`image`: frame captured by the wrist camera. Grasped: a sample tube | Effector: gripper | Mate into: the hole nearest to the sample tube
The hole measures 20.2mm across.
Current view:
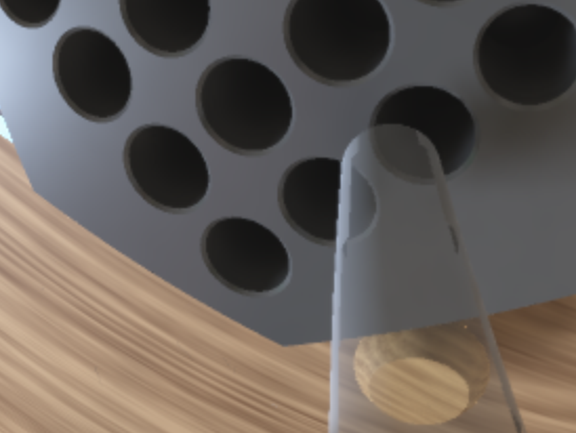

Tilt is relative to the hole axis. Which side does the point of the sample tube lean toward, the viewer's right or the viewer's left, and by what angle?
The viewer's left, 9°
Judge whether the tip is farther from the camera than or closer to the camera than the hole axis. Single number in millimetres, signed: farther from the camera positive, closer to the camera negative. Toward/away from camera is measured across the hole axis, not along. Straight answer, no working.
4.9
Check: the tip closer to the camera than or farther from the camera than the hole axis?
farther
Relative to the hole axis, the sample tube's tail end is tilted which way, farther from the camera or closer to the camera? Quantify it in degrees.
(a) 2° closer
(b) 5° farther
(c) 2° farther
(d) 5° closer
d
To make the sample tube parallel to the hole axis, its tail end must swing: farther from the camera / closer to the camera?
farther
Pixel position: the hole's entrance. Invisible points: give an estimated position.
(424, 135)
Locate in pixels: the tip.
(391, 167)
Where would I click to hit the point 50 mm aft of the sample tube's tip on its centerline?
(410, 325)
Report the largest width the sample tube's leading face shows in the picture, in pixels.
88 px
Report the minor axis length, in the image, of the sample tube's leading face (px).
80 px
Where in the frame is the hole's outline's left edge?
(374, 121)
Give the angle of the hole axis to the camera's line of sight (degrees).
23°
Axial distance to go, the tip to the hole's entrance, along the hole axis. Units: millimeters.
8.0 mm
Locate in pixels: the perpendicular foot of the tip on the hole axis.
(420, 151)
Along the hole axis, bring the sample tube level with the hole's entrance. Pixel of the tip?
(396, 150)
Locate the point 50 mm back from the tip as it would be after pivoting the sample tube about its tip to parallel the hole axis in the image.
(339, 337)
